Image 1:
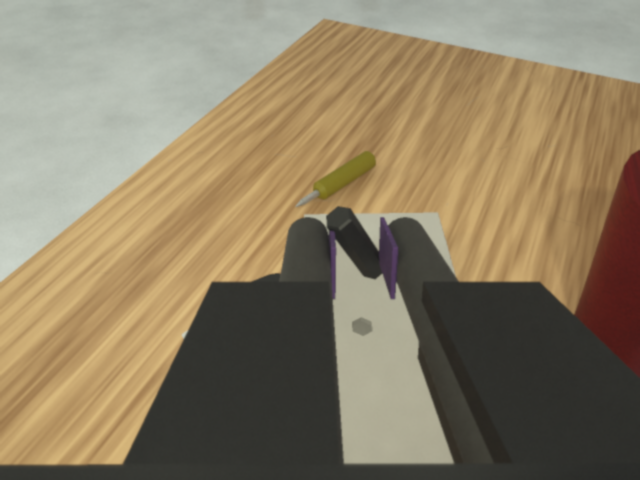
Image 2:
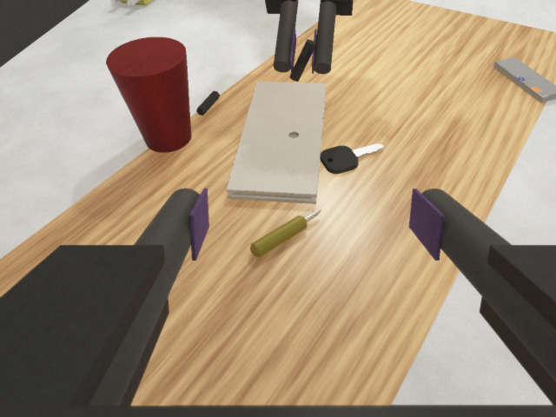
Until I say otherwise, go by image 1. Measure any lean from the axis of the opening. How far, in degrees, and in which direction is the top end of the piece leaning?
23° to the left
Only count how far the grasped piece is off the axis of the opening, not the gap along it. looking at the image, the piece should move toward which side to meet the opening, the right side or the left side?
the left side
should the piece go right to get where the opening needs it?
no
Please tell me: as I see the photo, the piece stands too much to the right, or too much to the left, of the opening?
Too much to the right
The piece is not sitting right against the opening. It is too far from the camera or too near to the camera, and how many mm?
Too near to the camera, by 8.8 mm.
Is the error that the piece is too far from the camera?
No
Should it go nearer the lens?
No
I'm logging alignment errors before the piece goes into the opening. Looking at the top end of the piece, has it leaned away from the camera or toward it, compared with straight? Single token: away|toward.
toward
